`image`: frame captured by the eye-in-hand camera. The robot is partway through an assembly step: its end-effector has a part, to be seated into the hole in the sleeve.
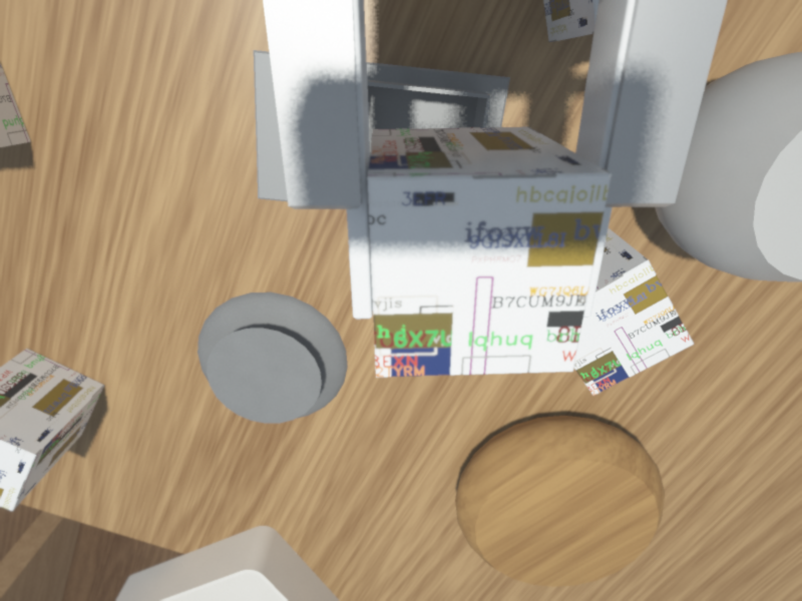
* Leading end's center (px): (447, 204)
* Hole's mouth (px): (416, 157)
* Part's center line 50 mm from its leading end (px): (476, 273)
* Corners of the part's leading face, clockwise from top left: (372, 129), (528, 126), (512, 268), (377, 271)
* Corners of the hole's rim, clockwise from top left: (359, 84), (487, 98), (467, 222), (352, 211)
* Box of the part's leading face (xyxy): [372, 126, 528, 271]
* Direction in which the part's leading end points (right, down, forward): [-0.04, -0.47, 0.88]
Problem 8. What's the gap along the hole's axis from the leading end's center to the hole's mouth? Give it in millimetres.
Can't tell exactly from nearly end-on: roughly 34 to 54 mm. A look from the side would settle it.
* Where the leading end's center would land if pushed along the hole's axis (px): (440, 176)
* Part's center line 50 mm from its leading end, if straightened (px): (464, 263)
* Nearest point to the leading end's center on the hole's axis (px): (417, 180)
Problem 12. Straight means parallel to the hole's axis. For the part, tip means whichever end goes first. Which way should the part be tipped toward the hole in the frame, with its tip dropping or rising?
dropping
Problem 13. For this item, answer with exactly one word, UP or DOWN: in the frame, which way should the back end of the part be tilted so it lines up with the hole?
UP
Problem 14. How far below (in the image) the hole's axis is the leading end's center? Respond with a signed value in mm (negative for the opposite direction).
7.0
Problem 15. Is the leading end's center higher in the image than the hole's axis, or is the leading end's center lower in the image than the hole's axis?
Lower
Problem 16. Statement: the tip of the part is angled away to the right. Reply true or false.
false
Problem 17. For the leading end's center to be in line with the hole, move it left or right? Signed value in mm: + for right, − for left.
-9.3
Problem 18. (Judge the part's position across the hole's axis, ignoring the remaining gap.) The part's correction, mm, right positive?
-9.3 mm
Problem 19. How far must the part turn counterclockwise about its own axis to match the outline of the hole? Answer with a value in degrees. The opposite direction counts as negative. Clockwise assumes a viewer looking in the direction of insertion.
-6.1
